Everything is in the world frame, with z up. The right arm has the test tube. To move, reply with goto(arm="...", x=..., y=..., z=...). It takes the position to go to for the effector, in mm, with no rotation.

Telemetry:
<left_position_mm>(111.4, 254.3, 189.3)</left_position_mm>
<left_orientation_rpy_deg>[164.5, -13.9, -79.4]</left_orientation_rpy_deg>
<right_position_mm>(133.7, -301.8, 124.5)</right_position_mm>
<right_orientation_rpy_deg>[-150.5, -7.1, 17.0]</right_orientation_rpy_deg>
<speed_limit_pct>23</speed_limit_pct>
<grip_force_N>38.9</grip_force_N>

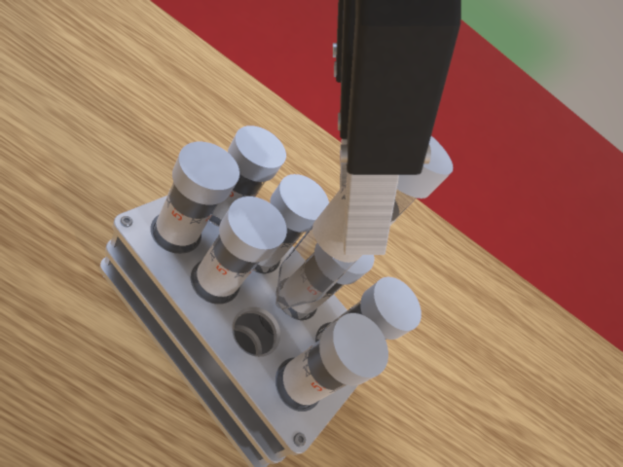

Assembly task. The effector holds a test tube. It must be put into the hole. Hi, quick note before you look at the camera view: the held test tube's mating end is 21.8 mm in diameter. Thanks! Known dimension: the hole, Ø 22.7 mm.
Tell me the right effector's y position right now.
-301.8 mm
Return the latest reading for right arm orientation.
[-150.5, -7.1, 17.0]
